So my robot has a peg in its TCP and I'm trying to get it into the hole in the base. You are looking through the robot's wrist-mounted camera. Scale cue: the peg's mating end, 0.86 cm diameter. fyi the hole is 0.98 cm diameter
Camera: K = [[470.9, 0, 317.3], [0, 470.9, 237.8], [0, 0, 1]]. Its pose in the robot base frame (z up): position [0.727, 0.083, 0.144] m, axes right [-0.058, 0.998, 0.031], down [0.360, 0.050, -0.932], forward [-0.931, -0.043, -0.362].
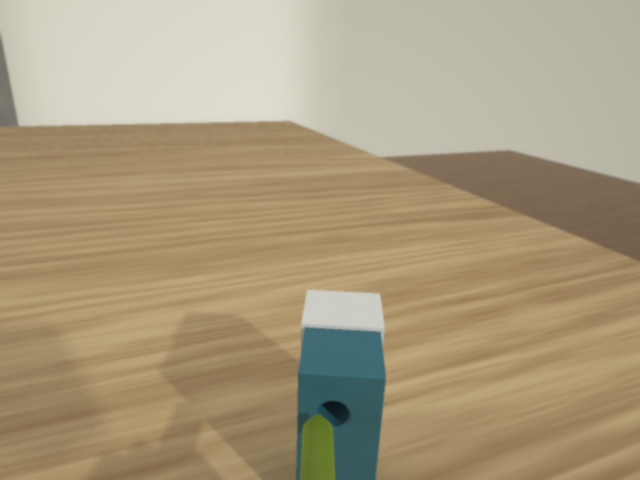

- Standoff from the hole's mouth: 3.6 mm
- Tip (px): (317, 417)
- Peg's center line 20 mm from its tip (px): (317, 472)
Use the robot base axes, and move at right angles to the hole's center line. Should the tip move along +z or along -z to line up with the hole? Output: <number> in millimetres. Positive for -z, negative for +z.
2.2
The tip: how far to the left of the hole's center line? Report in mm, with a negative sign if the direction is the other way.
4.5
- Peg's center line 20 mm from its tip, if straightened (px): (313, 473)
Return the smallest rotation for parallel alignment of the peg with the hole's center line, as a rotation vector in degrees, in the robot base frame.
[0, 1, -3]
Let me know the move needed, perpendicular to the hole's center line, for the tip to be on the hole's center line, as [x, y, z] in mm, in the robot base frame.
[0.0, 4.5, -2.2]
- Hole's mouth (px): (333, 415)
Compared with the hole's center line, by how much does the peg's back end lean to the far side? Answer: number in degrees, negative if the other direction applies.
-1
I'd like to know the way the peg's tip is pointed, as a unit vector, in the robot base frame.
[-1.00, -0.06, -0.02]
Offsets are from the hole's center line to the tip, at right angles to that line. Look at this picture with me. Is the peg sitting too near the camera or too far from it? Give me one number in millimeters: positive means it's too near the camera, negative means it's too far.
+2.1 mm
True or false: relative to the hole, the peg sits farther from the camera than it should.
False
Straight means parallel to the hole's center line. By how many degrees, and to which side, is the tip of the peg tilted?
3° to the left
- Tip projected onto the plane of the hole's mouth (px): (318, 408)
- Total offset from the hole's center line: 5.0 mm
